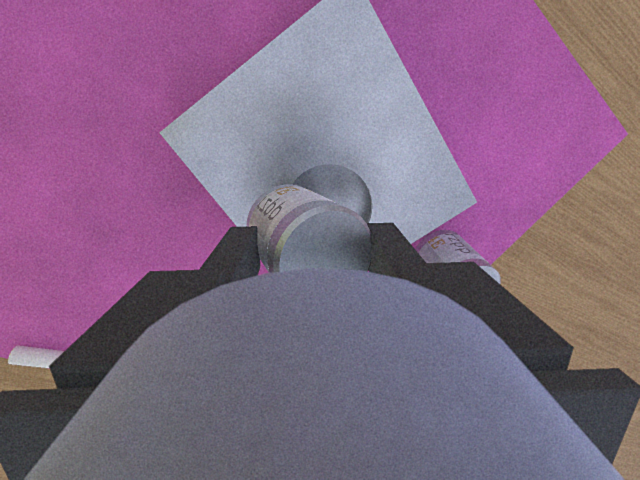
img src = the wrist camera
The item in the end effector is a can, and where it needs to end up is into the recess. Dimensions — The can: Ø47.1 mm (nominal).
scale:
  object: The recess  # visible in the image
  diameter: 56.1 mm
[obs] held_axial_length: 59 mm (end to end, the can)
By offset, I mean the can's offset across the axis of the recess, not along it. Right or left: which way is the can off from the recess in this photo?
It's off to the left.
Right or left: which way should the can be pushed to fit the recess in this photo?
It should be pushed to the right.
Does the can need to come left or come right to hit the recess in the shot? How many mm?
Right, 26 mm
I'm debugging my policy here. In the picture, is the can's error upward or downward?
Downward
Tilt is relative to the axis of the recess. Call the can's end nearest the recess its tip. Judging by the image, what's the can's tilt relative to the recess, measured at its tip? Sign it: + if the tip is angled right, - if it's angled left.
-21.5°
